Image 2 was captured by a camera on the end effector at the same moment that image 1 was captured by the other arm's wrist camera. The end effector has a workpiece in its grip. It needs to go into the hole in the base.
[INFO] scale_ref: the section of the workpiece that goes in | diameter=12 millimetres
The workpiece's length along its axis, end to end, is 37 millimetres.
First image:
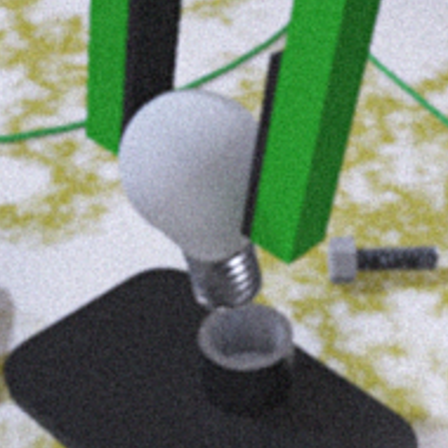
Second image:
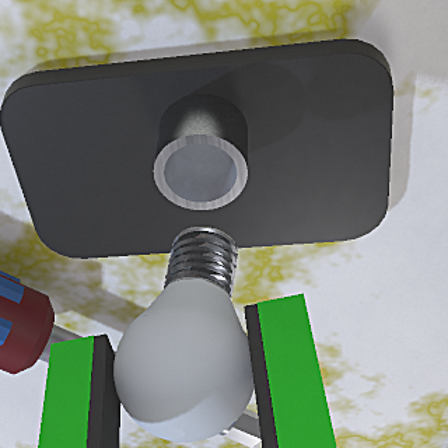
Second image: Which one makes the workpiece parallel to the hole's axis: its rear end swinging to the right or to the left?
Right

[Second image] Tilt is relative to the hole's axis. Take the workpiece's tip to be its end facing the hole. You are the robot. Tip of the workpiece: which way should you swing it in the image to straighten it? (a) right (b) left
b

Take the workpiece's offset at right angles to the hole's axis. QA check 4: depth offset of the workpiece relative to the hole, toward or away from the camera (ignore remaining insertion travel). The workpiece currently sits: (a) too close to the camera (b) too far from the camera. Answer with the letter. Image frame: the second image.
b

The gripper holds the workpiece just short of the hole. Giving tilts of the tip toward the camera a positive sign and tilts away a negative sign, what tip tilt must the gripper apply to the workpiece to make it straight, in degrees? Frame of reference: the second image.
-8°

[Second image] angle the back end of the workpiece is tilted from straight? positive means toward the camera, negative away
-8°
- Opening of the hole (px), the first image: [246, 334]
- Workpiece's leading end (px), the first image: [229, 288]
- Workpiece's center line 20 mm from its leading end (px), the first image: [205, 196]
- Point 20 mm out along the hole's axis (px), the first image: [244, 251]
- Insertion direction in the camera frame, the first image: [-0.09, 0.74, 0.66]
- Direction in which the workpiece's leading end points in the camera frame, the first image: [0.07, 0.72, 0.69]
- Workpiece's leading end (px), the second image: [205, 247]
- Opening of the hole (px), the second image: [200, 173]
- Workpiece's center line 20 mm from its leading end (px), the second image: [189, 339]
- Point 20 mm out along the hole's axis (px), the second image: [195, 246]
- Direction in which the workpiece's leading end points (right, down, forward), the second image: [0.16, -0.82, 0.55]
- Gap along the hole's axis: 15 mm
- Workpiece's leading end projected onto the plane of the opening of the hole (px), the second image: [208, 192]
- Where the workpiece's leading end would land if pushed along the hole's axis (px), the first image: [232, 350]
